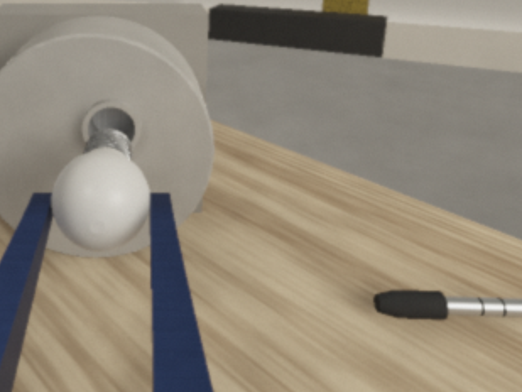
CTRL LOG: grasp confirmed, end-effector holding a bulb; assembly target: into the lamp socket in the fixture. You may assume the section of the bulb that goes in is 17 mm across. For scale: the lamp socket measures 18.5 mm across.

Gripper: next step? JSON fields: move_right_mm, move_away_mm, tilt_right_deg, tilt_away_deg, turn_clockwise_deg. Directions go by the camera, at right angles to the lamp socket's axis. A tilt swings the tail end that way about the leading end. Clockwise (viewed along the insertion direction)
{"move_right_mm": -0.1, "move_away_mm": 0.1, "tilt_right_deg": 0, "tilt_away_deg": 0, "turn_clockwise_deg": 0}

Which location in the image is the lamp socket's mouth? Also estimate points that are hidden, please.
(111, 129)

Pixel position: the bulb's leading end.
(108, 149)

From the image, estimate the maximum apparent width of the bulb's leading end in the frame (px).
44 px

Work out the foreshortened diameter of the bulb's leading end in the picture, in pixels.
40 px

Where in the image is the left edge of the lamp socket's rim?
(87, 126)

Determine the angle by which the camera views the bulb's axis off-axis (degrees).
24 degrees

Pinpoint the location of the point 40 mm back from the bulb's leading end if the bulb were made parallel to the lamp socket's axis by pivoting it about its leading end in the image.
(100, 208)

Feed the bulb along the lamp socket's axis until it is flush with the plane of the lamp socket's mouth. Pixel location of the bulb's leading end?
(111, 129)
